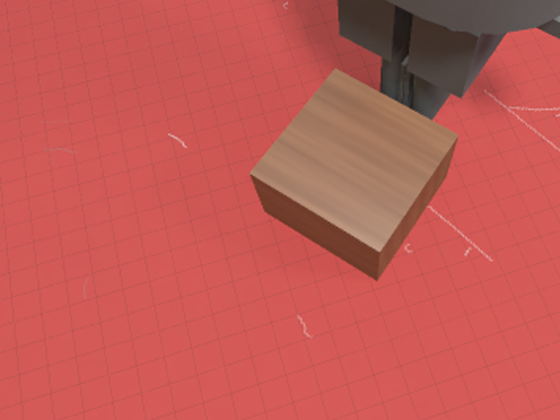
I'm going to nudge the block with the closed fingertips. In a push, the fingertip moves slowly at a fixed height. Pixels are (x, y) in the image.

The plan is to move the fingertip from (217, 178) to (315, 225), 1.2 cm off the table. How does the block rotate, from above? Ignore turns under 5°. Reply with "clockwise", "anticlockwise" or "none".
anticlockwise

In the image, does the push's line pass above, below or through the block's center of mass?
Below it

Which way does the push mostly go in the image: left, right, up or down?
right
